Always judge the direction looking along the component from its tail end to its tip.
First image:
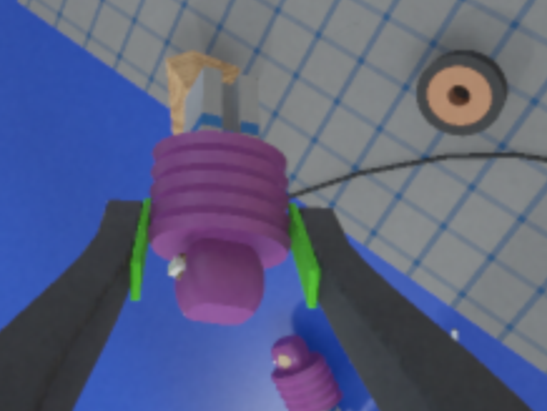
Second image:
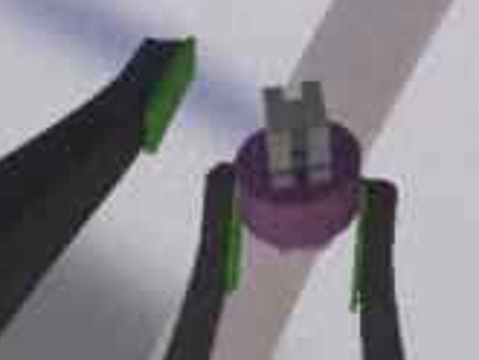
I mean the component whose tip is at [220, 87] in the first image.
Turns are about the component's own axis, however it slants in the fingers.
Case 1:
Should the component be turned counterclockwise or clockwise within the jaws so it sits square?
counterclockwise
